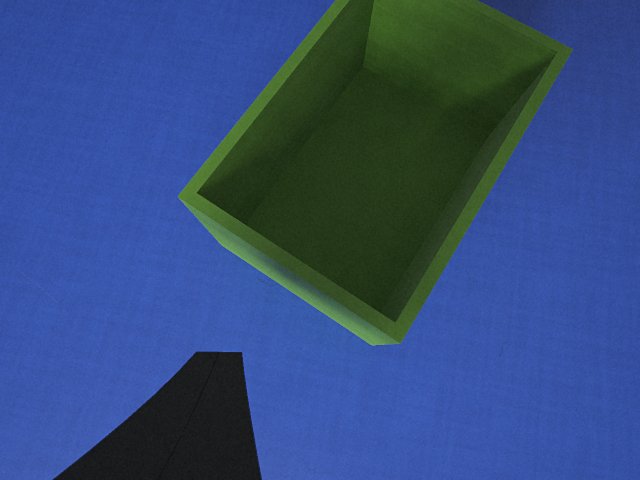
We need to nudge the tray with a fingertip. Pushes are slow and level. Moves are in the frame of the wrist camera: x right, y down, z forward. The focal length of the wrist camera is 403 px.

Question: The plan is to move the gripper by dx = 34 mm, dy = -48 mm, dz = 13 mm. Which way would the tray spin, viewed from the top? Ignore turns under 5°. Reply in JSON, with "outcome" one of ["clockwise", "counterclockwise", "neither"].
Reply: {"outcome": "neither"}

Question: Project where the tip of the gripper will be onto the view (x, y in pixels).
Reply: (341, 194)

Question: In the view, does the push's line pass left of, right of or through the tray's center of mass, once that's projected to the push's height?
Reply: Through it

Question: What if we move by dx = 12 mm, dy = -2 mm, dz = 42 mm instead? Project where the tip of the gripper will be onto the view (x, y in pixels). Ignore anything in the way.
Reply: (278, 322)

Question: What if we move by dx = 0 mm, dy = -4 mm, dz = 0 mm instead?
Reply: (220, 344)

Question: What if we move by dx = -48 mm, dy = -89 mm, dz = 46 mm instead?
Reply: (126, 98)

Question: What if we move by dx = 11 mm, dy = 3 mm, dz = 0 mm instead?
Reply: (258, 369)
